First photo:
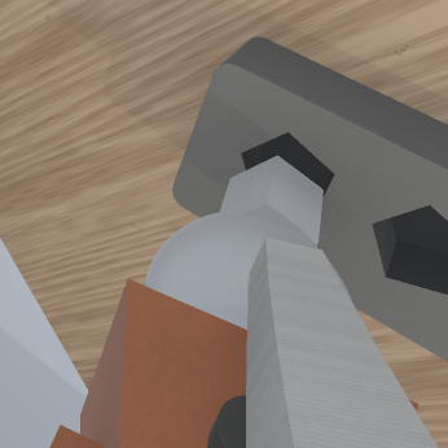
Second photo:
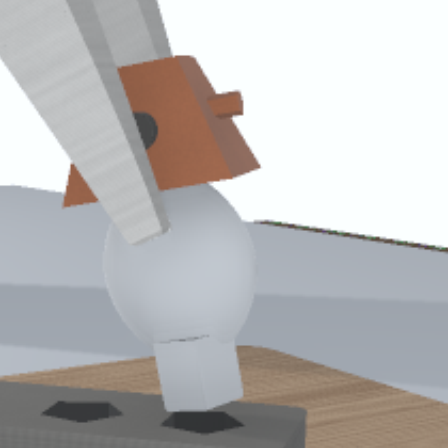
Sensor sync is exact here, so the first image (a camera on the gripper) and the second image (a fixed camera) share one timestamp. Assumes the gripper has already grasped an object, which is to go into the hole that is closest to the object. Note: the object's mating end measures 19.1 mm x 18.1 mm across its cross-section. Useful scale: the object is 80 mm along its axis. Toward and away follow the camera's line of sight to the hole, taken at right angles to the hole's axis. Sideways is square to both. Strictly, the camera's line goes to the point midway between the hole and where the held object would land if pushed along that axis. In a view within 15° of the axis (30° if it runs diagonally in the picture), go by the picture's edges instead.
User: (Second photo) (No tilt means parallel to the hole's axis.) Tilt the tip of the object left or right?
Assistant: Left

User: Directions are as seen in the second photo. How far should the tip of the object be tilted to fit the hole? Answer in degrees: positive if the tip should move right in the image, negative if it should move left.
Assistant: -12°

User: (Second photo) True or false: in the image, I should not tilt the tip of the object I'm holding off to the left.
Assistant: False

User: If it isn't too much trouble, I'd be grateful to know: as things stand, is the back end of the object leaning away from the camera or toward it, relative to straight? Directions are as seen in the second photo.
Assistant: Away

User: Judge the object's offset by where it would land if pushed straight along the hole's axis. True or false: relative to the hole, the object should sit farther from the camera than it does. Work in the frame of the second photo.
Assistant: False

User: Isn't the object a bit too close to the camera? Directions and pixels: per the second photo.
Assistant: No

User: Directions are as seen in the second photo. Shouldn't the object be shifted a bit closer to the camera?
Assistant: Yes
